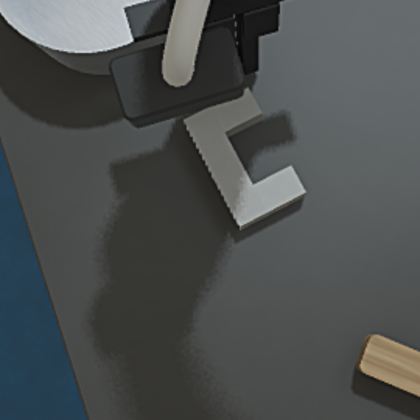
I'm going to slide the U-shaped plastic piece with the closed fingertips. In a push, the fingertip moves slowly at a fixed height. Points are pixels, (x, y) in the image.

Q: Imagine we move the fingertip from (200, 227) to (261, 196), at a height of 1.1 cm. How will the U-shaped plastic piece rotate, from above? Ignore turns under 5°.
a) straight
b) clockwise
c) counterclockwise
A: c
